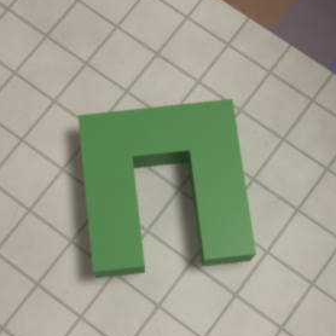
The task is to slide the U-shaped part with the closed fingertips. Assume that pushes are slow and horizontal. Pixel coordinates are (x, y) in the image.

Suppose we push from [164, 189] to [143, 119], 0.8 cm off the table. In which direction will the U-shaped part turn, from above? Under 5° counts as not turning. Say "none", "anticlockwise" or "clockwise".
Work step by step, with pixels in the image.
In the image, it goes mostly up.
The center of mass is at [163, 180].
The push's line passes through the center of mass.
Pushing up, through the center of mass, slides it with almost no turn.
Answer: none
